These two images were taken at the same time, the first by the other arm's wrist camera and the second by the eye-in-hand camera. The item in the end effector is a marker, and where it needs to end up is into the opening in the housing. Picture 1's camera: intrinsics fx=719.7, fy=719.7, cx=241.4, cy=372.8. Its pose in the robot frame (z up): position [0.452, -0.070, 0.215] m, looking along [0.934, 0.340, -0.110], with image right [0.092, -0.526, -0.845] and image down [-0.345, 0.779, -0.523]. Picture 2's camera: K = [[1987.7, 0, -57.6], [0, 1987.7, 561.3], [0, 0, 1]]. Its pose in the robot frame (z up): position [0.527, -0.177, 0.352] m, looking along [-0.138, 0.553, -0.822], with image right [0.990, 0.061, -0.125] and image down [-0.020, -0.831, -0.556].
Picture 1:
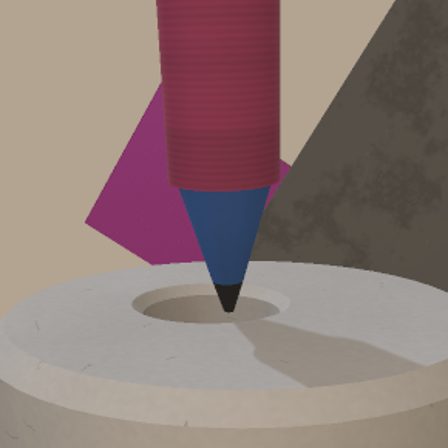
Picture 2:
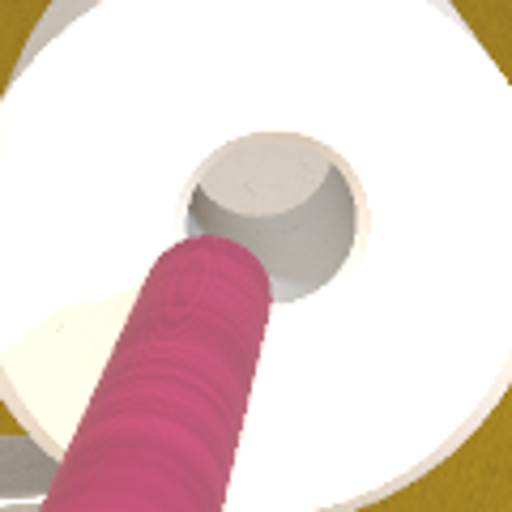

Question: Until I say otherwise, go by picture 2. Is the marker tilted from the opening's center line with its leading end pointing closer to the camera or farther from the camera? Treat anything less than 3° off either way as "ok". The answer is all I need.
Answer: ok
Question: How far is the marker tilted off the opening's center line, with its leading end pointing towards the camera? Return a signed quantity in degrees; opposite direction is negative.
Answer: -1
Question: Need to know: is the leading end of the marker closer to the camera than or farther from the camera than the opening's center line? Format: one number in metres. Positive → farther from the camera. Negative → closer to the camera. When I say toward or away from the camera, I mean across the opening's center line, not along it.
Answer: 0.0022
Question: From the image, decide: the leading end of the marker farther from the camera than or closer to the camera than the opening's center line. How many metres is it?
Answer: 0.0022 m farther
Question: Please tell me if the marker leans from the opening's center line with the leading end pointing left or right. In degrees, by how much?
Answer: 6° right
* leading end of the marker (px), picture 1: [228, 310]
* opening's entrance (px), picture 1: [211, 301]
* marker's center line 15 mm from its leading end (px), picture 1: [224, 169]
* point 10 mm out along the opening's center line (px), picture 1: [210, 213]
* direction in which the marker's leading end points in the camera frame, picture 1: [0.02, 0.90, 0.44]
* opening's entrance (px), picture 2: [271, 227]
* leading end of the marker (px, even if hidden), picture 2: [221, 256]
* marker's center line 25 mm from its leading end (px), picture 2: [194, 335]
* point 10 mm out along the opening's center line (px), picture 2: [274, 257]
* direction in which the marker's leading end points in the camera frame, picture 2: [0.22, -0.40, 0.89]
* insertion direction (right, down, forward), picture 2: [0.12, -0.41, 0.90]
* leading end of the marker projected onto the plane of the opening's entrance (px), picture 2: [221, 256]
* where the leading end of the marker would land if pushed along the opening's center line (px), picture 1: [228, 312]
